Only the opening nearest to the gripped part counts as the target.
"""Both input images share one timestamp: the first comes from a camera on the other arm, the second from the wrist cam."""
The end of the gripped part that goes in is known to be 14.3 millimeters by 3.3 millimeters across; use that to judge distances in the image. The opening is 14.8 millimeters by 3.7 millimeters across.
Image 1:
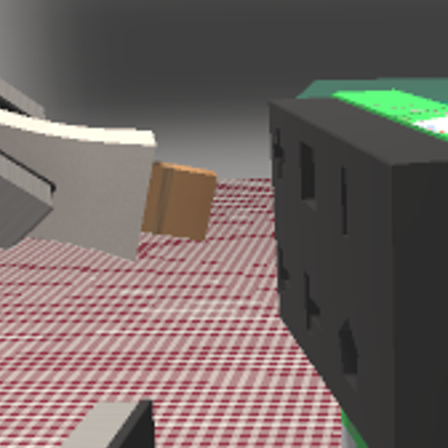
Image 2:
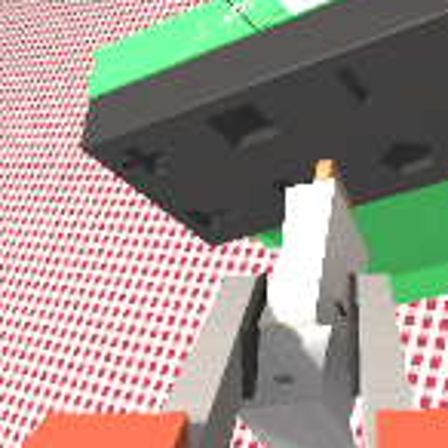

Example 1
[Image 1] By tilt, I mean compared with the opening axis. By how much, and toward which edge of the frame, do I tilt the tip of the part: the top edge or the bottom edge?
13.3° toward the top edge
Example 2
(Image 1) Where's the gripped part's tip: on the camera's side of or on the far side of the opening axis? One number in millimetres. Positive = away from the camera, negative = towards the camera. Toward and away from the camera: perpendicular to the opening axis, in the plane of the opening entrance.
6
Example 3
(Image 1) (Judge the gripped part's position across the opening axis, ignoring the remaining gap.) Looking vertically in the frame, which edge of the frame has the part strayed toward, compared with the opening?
The top edge
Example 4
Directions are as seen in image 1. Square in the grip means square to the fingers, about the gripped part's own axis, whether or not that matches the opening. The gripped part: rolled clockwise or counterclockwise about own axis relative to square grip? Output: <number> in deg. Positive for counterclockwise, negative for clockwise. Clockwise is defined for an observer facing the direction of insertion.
18.3
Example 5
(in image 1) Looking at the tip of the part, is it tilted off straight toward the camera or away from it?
Away
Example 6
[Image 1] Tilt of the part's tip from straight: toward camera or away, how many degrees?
Away, 3.5°
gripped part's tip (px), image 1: (210, 206)
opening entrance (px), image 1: (344, 202)
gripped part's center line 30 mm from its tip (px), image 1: (58, 182)
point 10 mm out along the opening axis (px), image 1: (297, 205)
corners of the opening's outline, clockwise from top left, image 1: (340, 165), (345, 168), (347, 238), (342, 234)
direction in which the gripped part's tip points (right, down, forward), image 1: [0.93, 0.12, 0.34]
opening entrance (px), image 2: (355, 87)
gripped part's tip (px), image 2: (335, 181)
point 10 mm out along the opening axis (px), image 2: (356, 118)
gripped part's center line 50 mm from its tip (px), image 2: (309, 360)
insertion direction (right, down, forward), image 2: [-0.01, -0.84, 0.54]
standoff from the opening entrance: 27 mm
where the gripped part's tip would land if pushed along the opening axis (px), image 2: (334, 94)
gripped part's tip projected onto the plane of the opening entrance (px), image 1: (337, 196)
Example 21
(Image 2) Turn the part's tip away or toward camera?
toward
